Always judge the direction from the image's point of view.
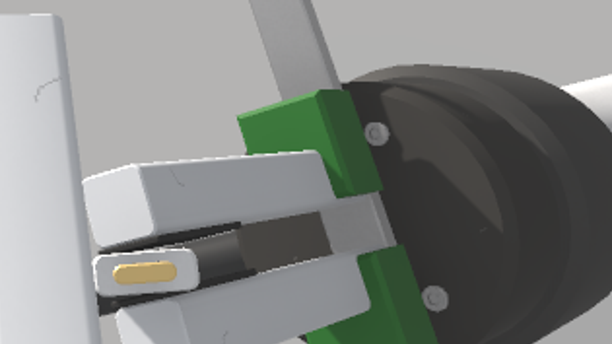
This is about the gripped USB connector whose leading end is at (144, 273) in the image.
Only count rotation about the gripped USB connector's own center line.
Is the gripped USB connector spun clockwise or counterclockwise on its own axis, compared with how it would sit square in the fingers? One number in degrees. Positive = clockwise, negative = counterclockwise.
8
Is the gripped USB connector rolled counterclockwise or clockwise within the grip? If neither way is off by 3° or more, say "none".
clockwise
